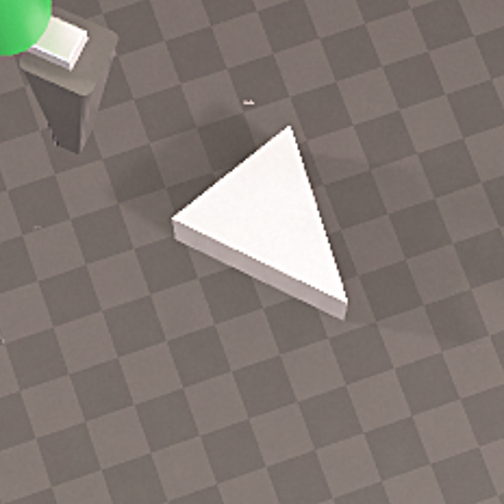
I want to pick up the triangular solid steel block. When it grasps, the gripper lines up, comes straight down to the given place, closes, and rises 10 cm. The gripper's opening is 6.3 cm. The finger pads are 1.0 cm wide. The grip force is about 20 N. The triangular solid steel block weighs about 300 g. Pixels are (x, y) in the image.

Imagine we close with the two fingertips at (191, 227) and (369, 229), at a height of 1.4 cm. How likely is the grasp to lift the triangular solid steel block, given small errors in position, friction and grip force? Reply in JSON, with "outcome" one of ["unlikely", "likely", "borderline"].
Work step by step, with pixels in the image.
Way in: a finger hits the triangular solid steel block at (189, 226).
Answer: {"outcome": "unlikely"}
